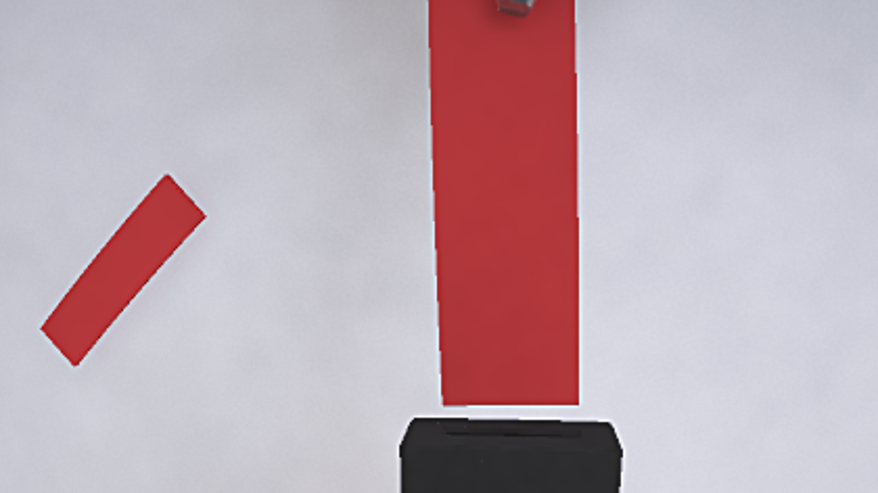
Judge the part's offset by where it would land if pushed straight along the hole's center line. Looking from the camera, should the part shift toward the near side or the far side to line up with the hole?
Far side
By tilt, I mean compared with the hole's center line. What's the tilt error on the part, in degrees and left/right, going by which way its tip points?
2.5° right
